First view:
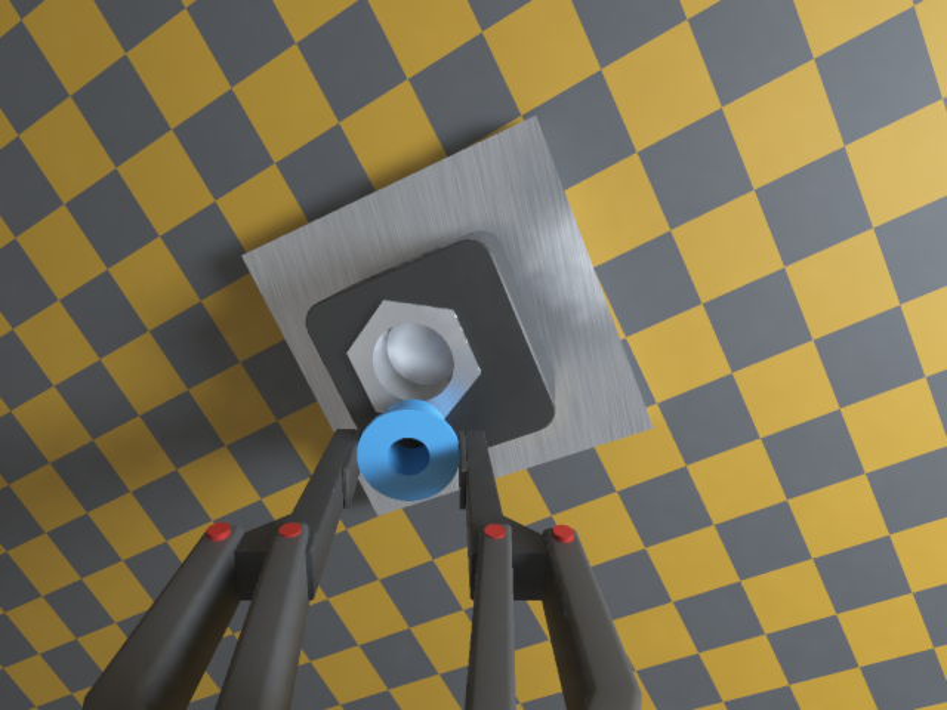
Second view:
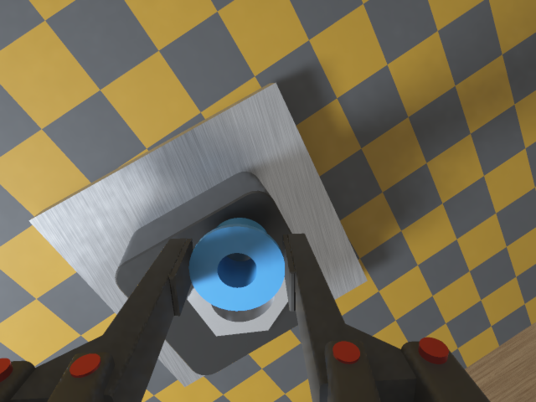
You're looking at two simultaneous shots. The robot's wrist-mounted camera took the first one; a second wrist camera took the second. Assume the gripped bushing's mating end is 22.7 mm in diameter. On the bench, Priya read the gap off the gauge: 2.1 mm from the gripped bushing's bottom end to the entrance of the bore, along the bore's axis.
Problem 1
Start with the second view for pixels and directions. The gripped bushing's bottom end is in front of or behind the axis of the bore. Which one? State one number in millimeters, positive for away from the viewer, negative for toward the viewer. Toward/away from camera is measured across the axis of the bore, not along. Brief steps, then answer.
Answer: The second view: leading end at (240, 246), bore at (243, 294)
The first view: leading end at (412, 431), bore at (413, 363)
Let g be the gap along the axis, d the offset away from the second view's camera, and s the offset to the right in the second view
s ≈ 3.2 mm
In the second view it looks -17.0 mm out along the axis: 0.59 g + 0.81 d - 0.02 s = -17.0
In the first view it looks 17.8 mm out along the axis: 0.39 g - 0.66 d + 0.64 s = 17.8
Solving: g = 2.2 mm, d = -22.5 mm
Final answer: -22.5
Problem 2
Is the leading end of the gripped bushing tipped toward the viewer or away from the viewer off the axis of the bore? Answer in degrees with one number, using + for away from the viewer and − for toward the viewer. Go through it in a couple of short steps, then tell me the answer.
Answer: Leading end at (240, 246)
10 mm back along its center line: (238, 259)
If it were straight, that would be at (243, 259)
The difference has a component of 1.0 px toward the viewer
At about 2.57 px/mm, that's 1.0 / 2.57 = 0.4 mm
Its back end leans asin(0.4 / 10) = 2° that way, so its leading end points away from the viewer
Final answer: 2
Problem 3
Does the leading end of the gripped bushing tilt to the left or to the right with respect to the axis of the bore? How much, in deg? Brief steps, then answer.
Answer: Leading end at (240, 246)
10 mm back along its center line: (238, 259)
If it were straight, that would be at (243, 259)
The difference has a component of 5.1 px to the left
At about 2.95 px/mm, that's 5.1 / 2.95 = 1.7 mm
Its back end leans asin(1.7 / 10) = 10° that way, so its leading end points to the right
Final answer: right, 10°
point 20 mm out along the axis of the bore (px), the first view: (396, 384)
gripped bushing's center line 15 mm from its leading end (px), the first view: (409, 453)
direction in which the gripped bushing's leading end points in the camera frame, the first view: [-0.04, -0.32, 0.95]
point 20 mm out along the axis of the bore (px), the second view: (251, 329)
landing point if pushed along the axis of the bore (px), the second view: (239, 243)
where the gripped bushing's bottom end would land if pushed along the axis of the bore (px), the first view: (413, 428)
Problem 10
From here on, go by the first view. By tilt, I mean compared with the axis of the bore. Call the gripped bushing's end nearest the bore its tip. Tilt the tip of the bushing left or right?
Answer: Right
